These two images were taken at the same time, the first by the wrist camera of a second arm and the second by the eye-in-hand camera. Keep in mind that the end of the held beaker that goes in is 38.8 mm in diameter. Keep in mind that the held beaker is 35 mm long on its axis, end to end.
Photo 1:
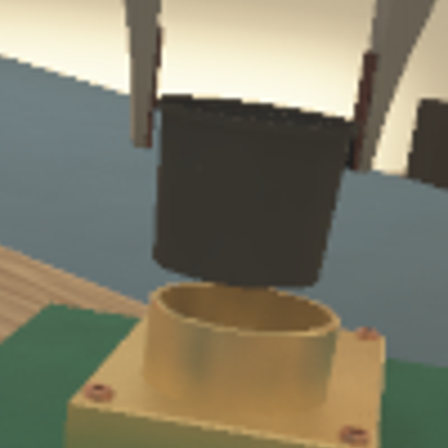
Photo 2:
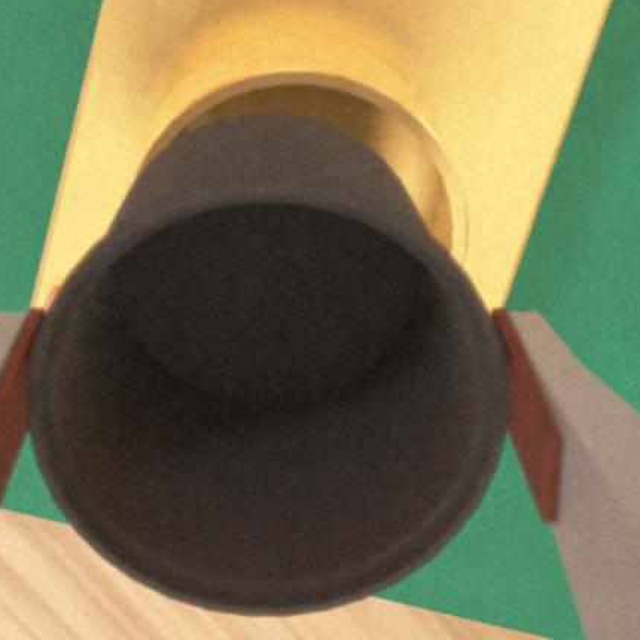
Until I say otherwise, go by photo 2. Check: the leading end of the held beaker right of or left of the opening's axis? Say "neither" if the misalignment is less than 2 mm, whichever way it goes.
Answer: left
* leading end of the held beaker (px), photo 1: (235, 267)
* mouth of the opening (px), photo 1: (245, 306)
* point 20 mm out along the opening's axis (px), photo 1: (257, 221)
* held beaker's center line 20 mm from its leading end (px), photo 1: (248, 180)
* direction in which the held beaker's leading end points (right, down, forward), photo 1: [-0.12, 0.91, 0.39]
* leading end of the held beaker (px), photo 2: (267, 265)
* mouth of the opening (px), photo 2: (295, 236)
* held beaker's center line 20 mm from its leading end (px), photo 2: (267, 339)
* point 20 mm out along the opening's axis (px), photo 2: (298, 302)
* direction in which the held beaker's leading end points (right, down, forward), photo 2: [0.00, -0.26, 0.96]
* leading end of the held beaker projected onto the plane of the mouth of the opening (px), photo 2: (268, 238)
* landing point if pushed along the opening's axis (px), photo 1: (230, 305)
